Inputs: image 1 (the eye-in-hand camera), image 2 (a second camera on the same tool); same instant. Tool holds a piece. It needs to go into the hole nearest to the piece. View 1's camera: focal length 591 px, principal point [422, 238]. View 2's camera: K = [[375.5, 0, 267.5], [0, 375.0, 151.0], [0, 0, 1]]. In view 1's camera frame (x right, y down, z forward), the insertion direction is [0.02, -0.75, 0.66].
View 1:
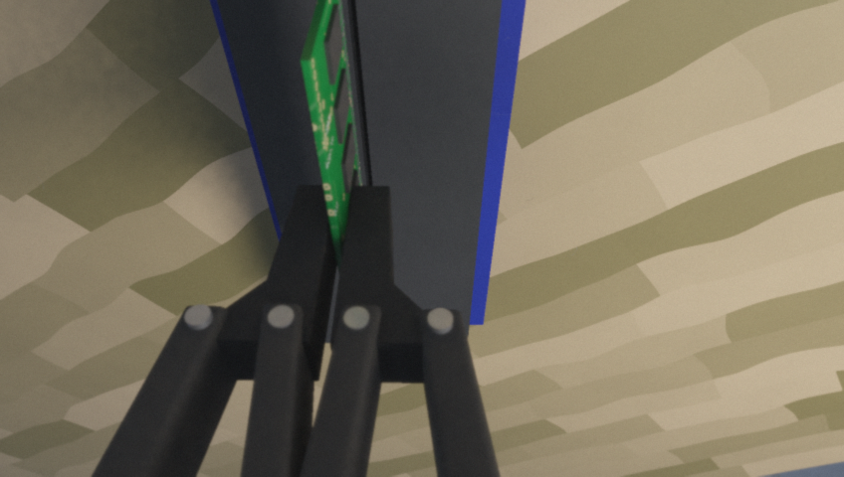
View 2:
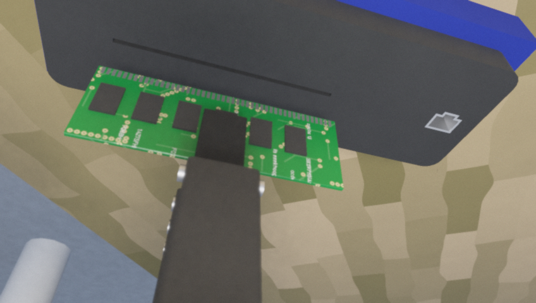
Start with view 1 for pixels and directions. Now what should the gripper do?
It's lined up and straight, so guide it straight in.
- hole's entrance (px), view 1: [362, 108]
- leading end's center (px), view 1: [355, 150]
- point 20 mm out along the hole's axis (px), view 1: [355, 155]
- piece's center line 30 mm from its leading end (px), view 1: [342, 238]
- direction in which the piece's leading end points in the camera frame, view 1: [0.02, -0.75, 0.66]
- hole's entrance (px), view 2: [228, 69]
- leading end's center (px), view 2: [224, 96]
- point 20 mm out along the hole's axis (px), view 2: [223, 99]
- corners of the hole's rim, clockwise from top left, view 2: [118, 39], [327, 92], [325, 95], [118, 43]
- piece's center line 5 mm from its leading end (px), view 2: [222, 104]
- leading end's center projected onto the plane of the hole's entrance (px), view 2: [228, 69]
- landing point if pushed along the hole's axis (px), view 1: [361, 108]
